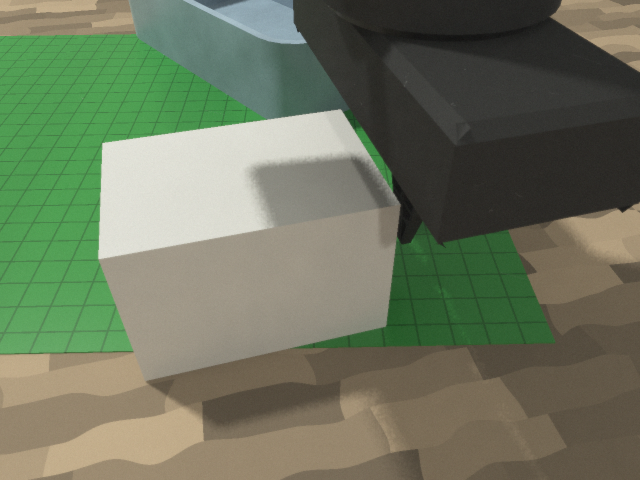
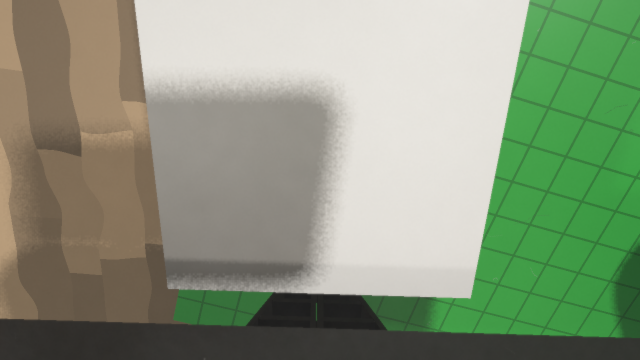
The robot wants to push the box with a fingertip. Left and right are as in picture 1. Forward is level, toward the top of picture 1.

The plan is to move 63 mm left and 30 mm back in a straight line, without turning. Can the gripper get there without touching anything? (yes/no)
no
